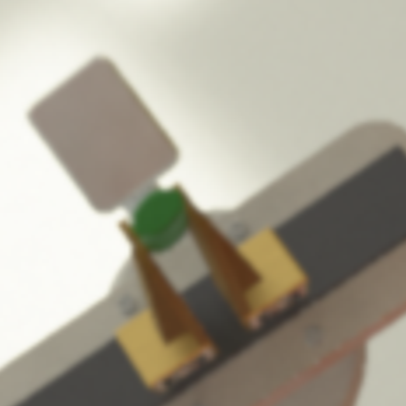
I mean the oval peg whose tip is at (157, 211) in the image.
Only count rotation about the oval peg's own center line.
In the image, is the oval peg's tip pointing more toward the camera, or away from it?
Toward

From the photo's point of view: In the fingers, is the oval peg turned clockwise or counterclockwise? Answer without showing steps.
Counterclockwise

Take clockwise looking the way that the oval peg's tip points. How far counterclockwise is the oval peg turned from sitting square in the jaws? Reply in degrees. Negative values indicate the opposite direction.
-6

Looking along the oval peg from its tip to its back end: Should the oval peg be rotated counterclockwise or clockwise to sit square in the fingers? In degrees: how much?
Clockwise, 6 deg
